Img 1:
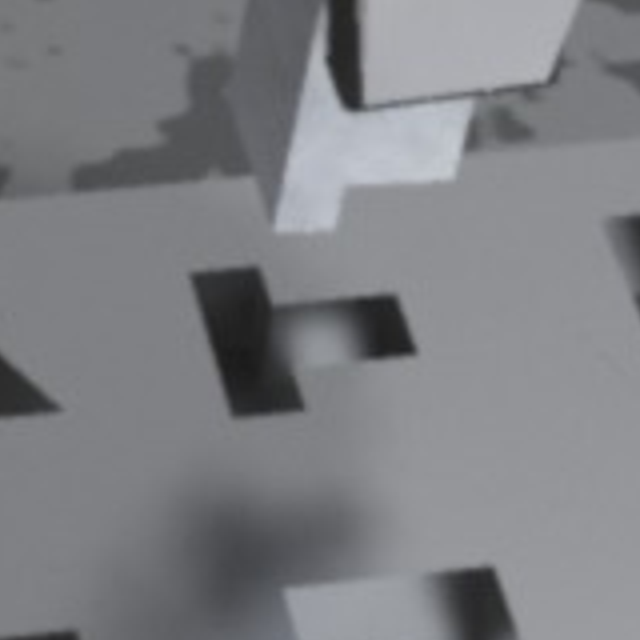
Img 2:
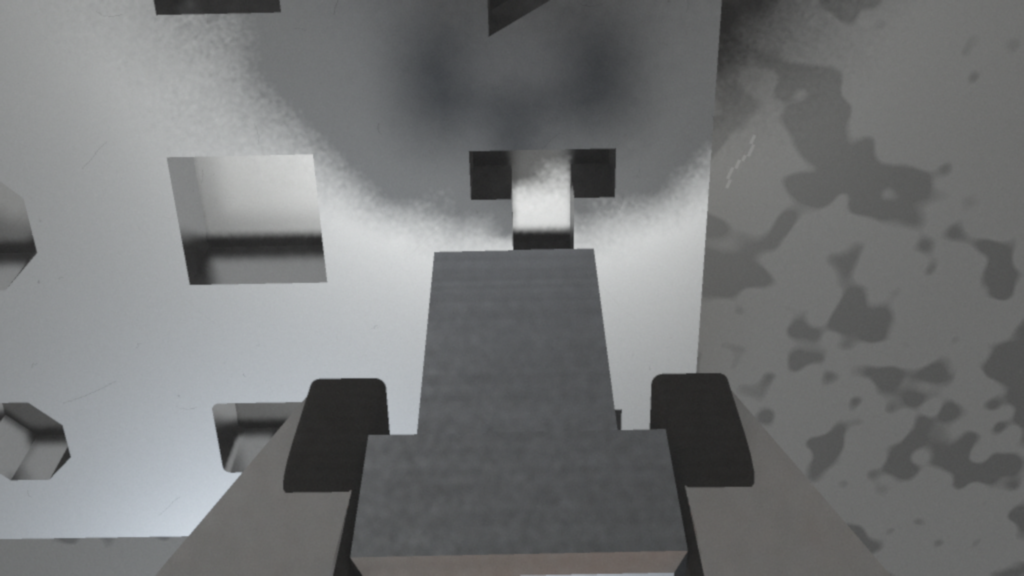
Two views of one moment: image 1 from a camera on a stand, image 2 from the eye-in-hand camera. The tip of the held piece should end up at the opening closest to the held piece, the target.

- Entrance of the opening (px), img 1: [309, 334]
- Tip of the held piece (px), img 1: [345, 163]
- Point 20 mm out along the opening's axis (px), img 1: [333, 167]
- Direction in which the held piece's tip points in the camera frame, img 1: [-0.07, 0.70, 0.71]
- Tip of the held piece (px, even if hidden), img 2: [515, 313]
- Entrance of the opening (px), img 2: [543, 216]
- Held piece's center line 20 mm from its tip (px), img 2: [517, 436]
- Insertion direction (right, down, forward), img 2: [0.00, -0.49, 0.87]
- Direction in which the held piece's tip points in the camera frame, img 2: [-0.01, -0.54, 0.84]
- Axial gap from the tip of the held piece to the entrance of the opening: 24 mm
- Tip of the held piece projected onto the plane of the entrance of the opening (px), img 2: [515, 215]
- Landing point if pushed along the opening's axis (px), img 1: [316, 363]
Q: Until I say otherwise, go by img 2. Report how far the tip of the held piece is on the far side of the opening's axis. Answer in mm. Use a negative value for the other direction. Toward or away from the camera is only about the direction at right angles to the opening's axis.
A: 0
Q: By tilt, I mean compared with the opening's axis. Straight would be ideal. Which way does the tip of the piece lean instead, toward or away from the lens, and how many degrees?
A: Toward the lens, 4°
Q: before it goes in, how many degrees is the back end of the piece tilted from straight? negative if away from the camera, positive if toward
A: -4°
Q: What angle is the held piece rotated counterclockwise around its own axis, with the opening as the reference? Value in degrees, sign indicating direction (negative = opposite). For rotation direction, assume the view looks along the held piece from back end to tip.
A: 0
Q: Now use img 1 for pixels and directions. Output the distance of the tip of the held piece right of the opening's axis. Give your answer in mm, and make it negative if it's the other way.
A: 1
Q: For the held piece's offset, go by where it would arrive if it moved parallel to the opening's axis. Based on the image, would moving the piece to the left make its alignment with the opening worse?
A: No
